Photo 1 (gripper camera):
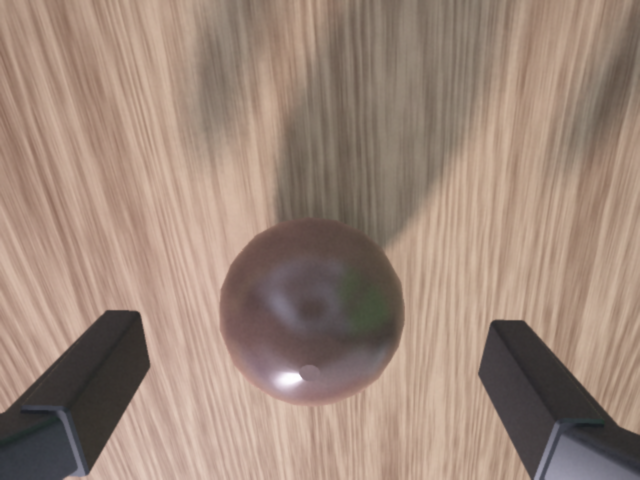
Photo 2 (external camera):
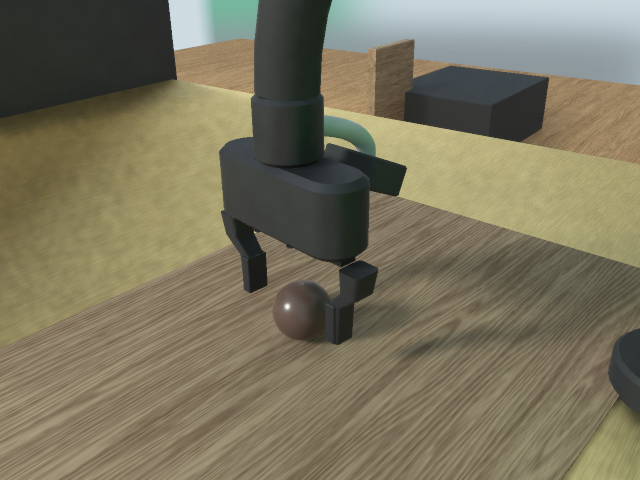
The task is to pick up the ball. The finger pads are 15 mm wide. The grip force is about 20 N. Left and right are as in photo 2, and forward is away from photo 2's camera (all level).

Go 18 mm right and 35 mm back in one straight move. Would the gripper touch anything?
Yes
